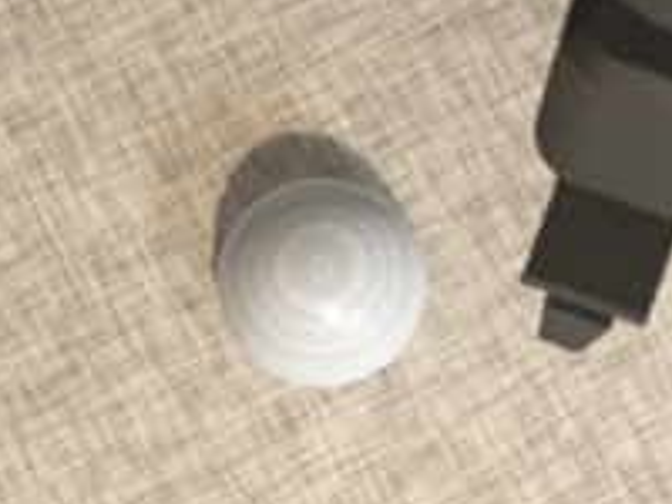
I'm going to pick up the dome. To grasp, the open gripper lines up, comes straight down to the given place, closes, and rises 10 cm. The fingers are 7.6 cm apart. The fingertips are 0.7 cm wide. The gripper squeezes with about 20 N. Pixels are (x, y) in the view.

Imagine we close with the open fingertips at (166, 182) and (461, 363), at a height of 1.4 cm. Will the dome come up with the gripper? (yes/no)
no
